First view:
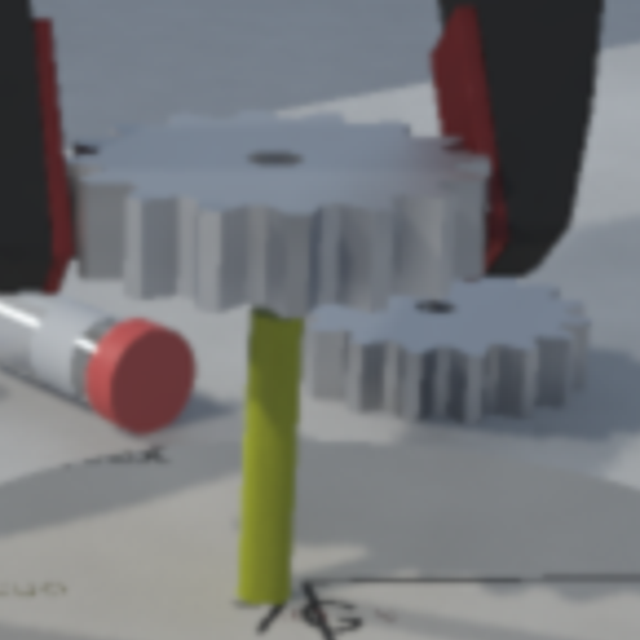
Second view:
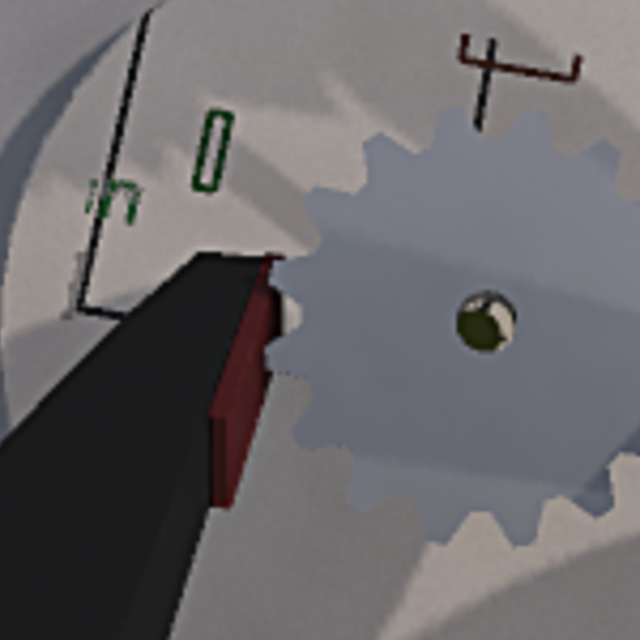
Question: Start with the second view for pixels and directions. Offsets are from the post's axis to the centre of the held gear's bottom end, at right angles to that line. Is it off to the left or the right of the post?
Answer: right
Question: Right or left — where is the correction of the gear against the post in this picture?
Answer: Left
